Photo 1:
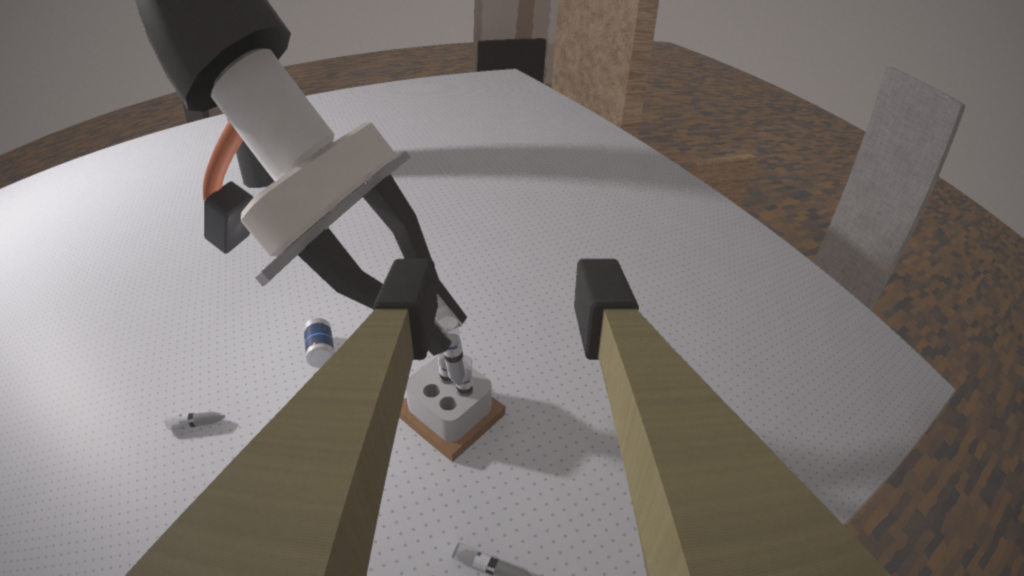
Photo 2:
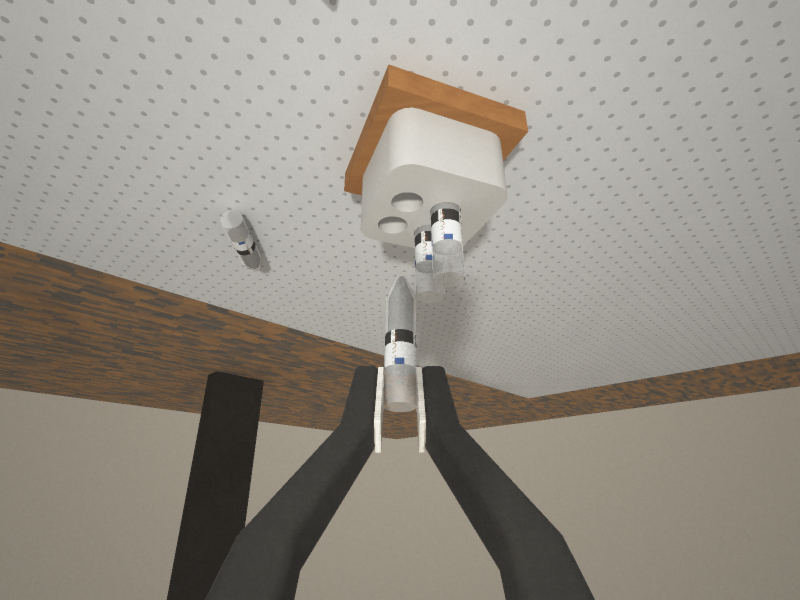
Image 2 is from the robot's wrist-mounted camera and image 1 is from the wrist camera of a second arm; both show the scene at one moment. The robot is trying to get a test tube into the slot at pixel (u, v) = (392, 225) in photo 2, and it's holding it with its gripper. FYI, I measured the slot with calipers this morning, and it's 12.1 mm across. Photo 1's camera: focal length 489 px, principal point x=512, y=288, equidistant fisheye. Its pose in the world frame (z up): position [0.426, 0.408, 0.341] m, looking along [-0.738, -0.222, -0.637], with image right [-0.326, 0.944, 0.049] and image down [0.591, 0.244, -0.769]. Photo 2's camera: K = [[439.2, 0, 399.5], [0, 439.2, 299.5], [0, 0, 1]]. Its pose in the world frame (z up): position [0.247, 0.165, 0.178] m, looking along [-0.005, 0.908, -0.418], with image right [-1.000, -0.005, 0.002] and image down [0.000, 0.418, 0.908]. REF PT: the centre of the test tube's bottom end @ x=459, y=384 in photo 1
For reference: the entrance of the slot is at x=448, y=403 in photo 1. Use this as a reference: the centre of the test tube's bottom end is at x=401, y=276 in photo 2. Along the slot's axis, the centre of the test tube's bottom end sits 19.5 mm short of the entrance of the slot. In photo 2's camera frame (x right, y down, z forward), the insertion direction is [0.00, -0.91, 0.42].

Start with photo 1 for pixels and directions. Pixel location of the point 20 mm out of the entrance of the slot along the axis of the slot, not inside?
x=446, y=384

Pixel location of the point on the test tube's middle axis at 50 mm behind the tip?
x=448, y=328

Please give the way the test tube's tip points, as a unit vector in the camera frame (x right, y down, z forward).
[0.06, 0.78, 0.62]

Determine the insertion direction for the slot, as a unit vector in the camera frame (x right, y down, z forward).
[-0.05, 0.77, 0.64]

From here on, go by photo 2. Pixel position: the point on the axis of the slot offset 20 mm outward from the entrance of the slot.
x=392, y=268

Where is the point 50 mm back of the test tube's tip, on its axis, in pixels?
x=399, y=395

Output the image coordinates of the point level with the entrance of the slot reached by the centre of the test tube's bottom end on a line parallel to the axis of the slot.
x=401, y=235

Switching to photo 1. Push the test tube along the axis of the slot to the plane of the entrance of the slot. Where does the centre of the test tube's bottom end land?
x=460, y=403

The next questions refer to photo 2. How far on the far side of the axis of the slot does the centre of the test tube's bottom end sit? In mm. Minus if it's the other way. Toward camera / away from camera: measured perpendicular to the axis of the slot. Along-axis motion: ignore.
8

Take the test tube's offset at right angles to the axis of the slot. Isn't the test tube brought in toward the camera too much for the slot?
No

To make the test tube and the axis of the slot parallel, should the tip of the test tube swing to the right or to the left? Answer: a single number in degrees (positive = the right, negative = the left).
-1

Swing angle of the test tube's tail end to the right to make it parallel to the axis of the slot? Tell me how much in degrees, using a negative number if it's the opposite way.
1

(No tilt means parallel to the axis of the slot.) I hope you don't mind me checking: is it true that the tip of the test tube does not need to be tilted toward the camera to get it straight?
No

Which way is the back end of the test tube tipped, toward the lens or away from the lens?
Toward the lens

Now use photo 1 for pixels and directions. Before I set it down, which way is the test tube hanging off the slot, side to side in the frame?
Right

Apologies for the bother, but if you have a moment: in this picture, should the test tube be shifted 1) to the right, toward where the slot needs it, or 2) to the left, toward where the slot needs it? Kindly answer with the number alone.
2
